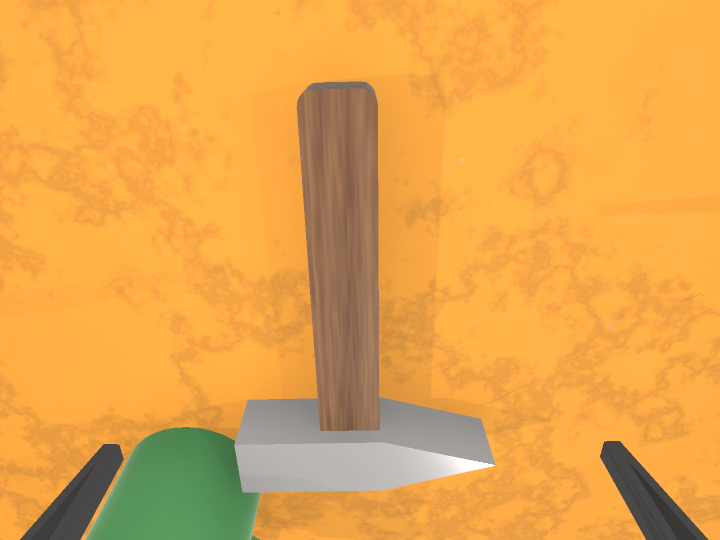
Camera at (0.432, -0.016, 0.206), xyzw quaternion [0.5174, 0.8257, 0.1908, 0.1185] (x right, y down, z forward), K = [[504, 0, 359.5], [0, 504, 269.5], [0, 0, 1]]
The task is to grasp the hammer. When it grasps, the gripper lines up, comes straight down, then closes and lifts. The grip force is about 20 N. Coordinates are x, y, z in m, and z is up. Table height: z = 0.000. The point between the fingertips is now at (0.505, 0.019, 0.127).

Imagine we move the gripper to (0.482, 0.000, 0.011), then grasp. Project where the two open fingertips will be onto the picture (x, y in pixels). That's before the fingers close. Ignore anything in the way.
(211, 173) and (469, 171)

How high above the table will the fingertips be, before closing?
0.011 m

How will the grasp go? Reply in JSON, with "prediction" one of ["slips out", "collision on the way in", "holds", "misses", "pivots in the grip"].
{"prediction": "pivots in the grip"}

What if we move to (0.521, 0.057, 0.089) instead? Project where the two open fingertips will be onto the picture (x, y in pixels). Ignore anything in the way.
(284, 431) and (613, 429)

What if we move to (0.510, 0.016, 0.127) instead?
(98, 463) and (571, 460)

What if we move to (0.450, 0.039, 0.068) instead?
(327, 184) and (687, 182)
